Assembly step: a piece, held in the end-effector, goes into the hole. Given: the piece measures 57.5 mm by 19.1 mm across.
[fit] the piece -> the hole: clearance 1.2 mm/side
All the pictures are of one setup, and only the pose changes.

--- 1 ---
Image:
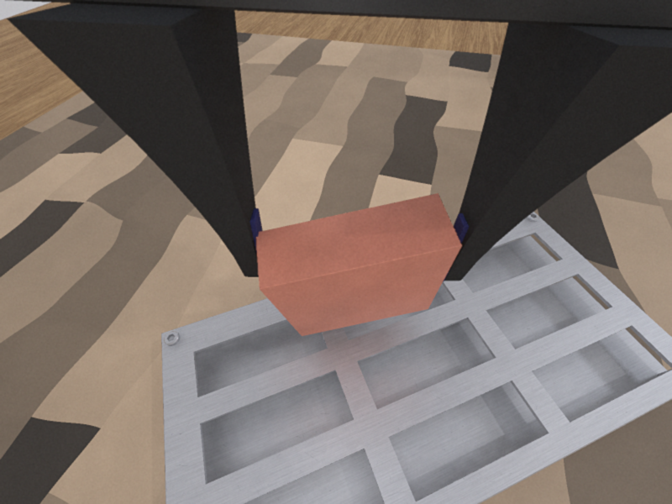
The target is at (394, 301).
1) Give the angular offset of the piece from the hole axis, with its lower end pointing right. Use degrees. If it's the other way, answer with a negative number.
2
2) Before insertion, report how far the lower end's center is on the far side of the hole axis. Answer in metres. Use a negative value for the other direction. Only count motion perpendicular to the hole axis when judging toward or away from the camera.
-0.013
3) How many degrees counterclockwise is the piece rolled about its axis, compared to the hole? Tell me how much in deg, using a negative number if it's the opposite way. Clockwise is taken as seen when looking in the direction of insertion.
-11
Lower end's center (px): (360, 302)
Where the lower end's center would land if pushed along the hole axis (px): (358, 317)
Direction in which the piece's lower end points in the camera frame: [0.10, 0.47, 0.88]

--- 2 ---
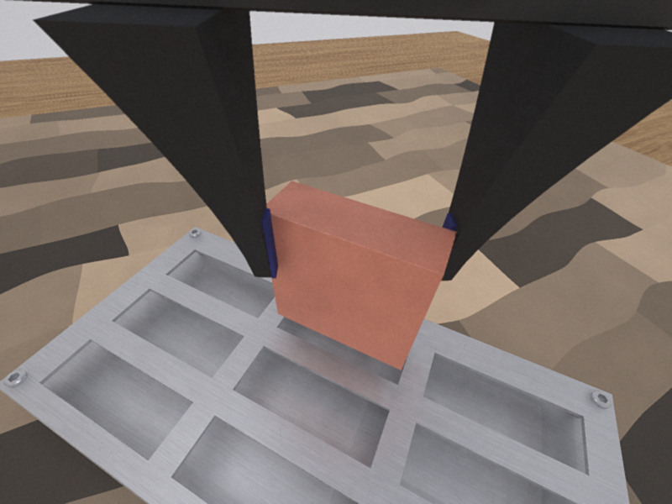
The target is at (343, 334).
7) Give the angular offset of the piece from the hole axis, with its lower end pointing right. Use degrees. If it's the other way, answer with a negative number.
0
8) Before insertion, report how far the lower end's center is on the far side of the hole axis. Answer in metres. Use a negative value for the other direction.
0.000
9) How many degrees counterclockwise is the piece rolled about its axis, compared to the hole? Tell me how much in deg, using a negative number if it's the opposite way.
0
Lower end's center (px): (344, 322)
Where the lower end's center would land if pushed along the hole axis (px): (343, 334)
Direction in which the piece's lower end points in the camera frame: [-0.04, 0.70, 0.71]

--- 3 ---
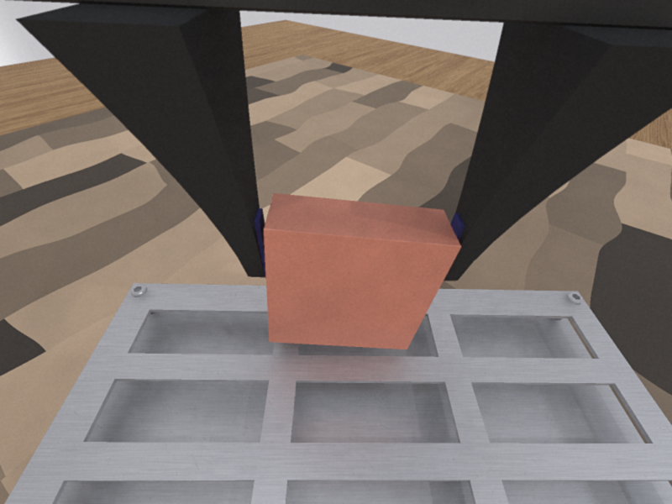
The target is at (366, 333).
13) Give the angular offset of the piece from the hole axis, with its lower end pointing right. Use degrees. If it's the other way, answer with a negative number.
-4
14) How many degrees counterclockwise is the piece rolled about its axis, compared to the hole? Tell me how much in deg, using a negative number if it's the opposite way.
0
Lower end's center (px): (338, 326)
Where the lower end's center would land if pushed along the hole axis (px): (338, 331)
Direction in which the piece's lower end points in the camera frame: [-0.12, 0.74, 0.67]

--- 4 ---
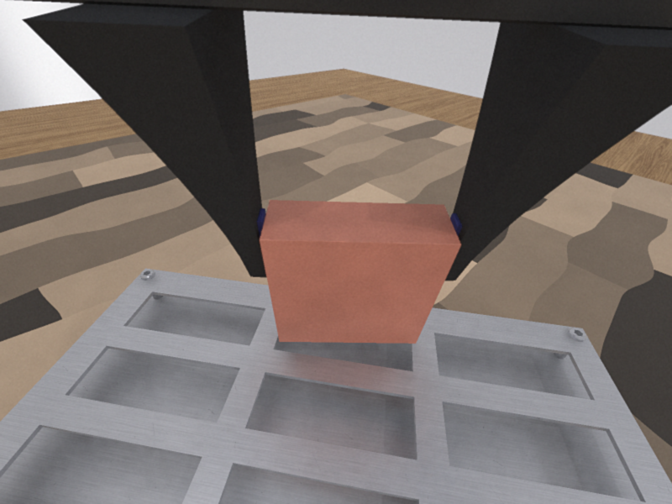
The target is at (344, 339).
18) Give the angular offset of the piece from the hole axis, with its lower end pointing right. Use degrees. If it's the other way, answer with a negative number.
-1
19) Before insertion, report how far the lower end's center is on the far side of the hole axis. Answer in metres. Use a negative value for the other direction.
0.003
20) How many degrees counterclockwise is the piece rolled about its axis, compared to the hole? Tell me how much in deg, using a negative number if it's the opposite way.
9
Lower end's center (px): (347, 322)
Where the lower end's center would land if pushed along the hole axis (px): (346, 333)
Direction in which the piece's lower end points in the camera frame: [-0.04, 0.70, 0.71]

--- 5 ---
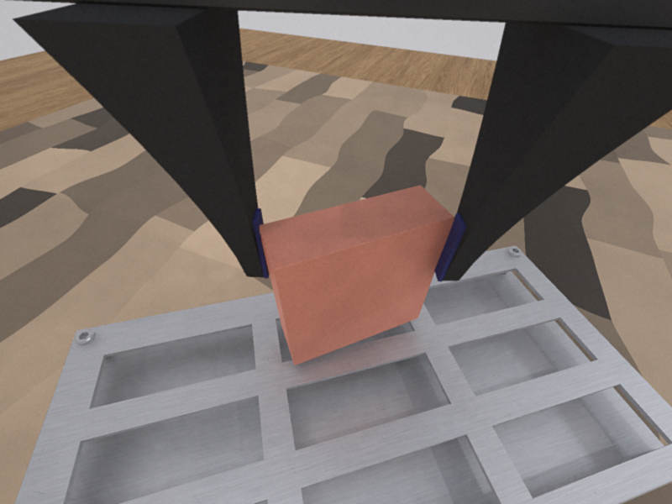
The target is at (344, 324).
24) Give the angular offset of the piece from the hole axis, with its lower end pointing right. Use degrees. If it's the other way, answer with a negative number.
1
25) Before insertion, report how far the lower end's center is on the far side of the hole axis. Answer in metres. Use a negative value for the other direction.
-0.001
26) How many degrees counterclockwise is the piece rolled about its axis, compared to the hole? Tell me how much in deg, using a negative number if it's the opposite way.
7
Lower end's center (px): (350, 322)
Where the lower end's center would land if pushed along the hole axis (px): (350, 326)
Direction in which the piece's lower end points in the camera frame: [0.00, 0.70, 0.72]

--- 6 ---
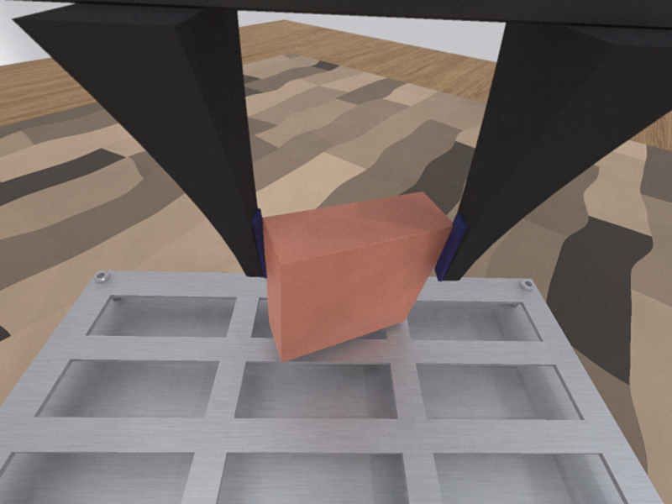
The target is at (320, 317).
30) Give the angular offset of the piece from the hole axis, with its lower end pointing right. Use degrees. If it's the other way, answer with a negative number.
-5
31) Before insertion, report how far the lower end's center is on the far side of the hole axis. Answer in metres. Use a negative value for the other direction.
-0.005
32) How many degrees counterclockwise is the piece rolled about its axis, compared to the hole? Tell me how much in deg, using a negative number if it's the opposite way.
23
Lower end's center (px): (338, 321)
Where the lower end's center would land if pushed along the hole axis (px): (338, 326)
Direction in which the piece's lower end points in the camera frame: [-0.12, 0.69, 0.72]

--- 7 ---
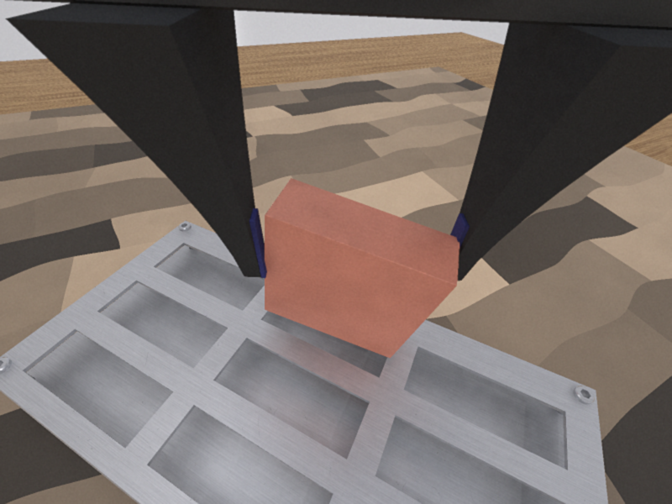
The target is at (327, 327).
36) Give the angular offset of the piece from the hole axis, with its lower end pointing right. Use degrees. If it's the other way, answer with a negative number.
-8
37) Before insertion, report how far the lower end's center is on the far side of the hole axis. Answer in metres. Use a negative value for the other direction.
0.001
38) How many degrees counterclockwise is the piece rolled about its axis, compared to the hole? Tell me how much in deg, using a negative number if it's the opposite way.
9
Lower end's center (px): (333, 315)
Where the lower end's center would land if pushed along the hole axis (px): (332, 325)
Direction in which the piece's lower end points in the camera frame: [-0.18, 0.61, 0.77]

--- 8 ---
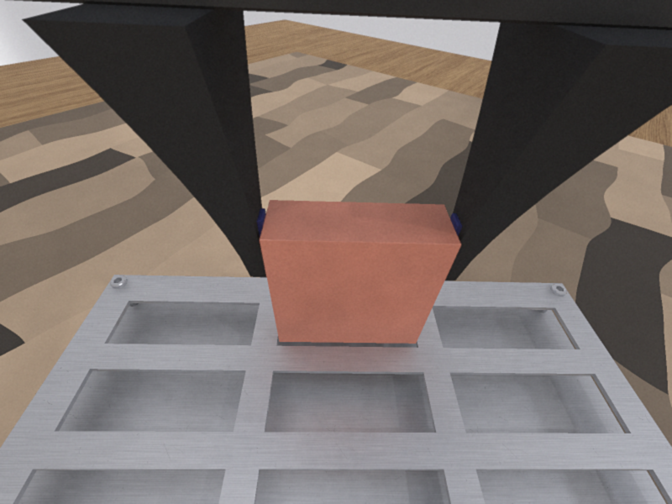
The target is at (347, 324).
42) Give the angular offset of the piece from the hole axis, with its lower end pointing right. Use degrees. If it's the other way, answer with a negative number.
0
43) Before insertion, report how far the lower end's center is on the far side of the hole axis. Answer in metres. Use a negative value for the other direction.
0.000
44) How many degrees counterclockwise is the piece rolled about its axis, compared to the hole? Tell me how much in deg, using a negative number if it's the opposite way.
0
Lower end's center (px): (347, 322)
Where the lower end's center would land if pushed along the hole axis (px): (347, 324)
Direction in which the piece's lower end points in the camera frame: [-0.04, 0.70, 0.71]
